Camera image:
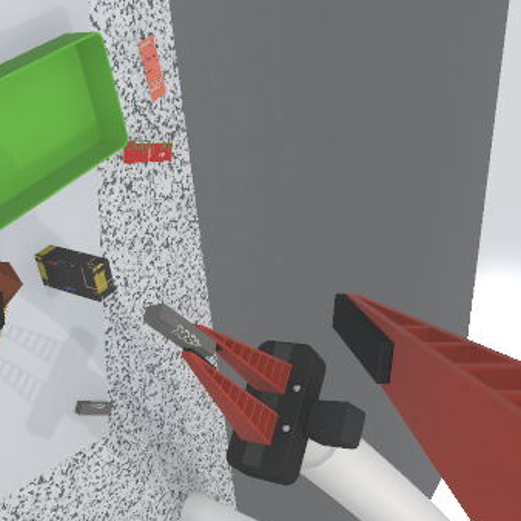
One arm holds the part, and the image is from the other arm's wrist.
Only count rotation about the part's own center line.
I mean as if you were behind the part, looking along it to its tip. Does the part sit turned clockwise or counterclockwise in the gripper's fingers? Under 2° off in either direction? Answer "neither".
clockwise
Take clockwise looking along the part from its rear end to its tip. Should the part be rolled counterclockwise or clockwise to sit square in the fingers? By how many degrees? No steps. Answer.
counterclockwise, 10.6°
